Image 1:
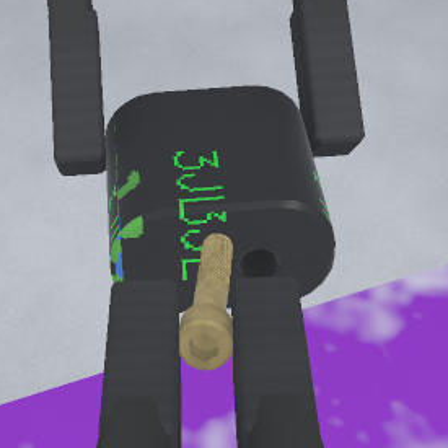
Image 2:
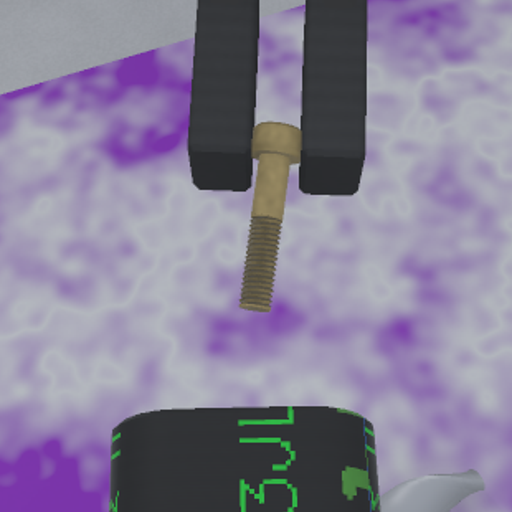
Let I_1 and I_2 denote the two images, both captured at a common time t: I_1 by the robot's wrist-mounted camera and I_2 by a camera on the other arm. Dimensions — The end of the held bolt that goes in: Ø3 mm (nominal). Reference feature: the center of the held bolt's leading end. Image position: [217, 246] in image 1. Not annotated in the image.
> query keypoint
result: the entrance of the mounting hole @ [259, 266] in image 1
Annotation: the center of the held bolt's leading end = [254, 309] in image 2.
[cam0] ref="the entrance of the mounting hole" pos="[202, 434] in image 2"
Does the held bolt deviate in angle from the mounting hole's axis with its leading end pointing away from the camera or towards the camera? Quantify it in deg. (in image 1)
16° away

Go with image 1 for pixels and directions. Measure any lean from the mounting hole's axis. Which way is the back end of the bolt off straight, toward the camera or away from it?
Toward the camera, by 16°.

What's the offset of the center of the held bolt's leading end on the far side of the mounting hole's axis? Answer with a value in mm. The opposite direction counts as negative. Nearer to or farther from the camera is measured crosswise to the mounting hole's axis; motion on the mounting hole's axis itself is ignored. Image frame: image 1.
-11

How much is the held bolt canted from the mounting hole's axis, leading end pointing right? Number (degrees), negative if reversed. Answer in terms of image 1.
8
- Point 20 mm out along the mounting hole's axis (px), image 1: [289, 425]
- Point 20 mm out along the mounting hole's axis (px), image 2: [200, 237]
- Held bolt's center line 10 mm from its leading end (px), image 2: [269, 199]
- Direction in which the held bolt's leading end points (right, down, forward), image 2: [-0.14, 0.95, -0.28]
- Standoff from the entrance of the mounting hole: 8 mm
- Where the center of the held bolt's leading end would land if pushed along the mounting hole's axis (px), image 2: [257, 396]
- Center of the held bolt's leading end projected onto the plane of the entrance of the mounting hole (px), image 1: [209, 191]

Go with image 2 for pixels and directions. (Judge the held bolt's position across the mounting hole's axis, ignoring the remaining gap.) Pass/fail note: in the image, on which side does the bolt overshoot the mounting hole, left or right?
Right

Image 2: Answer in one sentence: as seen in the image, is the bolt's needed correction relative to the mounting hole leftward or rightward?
Its needed correction is leftward.
